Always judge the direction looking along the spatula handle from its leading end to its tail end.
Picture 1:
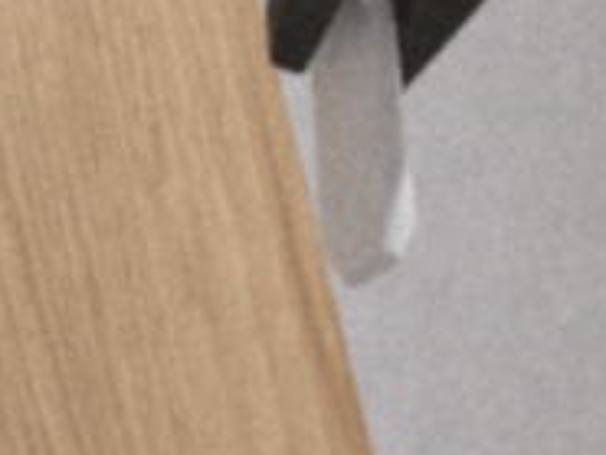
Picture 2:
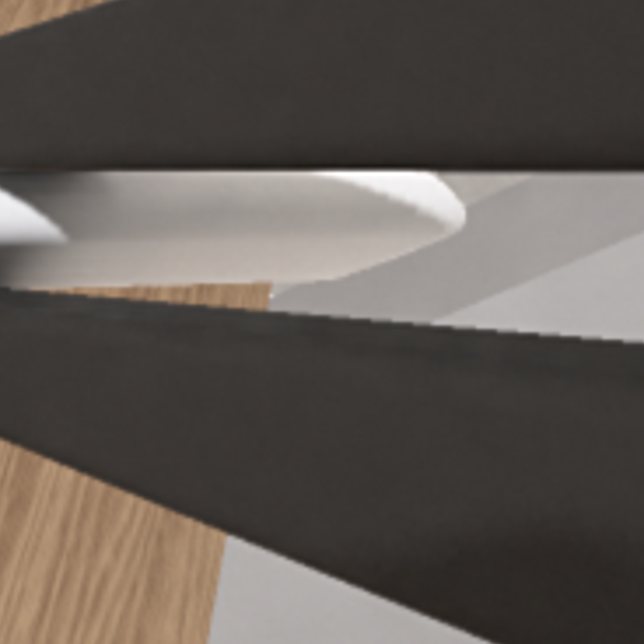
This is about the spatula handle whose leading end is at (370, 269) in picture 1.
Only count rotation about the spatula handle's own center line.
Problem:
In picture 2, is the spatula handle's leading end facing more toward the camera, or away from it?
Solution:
Away
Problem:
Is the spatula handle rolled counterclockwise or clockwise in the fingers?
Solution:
Clockwise
